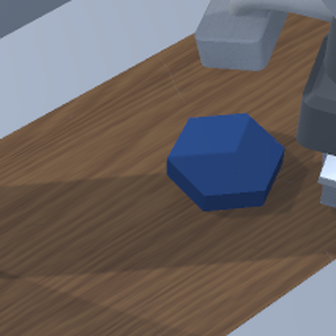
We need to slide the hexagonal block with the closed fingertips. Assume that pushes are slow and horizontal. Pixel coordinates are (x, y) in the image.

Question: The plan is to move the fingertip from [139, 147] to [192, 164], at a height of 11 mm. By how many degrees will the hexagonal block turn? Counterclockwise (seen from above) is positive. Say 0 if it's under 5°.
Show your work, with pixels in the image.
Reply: In the image, it goes mostly right.
The center of mass is at [225, 161].
The push's line passes below the center of mass.
Pushing right, below the center of mass, turns it counterclockwise.
Answer: 8
